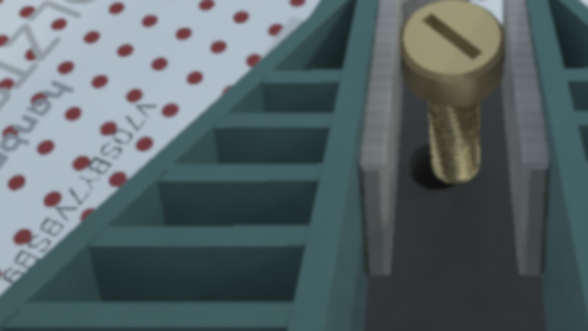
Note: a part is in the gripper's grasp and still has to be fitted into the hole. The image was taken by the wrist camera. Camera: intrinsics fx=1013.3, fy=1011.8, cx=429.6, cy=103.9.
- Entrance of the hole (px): (437, 165)
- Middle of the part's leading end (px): (455, 164)
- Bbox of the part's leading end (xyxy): [433, 145, 478, 183]
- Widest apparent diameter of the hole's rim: 58 px
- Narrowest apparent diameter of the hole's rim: 48 px
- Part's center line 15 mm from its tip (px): (453, 92)
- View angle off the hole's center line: 33.3°
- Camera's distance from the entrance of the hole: 13.1 cm
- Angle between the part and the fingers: 67.9°
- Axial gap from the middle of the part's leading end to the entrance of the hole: 2.9 mm
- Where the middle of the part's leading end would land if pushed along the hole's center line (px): (455, 176)
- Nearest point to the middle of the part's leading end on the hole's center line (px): (436, 153)
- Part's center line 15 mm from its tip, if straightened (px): (456, 91)
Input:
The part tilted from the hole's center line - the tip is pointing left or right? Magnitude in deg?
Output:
Right, 1.0°
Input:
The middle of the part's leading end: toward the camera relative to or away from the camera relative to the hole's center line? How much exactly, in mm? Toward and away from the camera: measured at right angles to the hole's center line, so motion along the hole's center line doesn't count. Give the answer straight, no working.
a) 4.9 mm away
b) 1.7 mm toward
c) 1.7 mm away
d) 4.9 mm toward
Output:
b
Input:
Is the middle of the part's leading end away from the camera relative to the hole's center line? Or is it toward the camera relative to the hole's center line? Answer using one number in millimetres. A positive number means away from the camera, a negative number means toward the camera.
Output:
-1.7
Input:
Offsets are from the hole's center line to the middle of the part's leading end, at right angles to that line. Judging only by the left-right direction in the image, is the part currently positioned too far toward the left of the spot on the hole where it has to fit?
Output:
No
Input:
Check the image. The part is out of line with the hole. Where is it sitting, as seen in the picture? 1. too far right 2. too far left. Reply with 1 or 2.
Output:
1
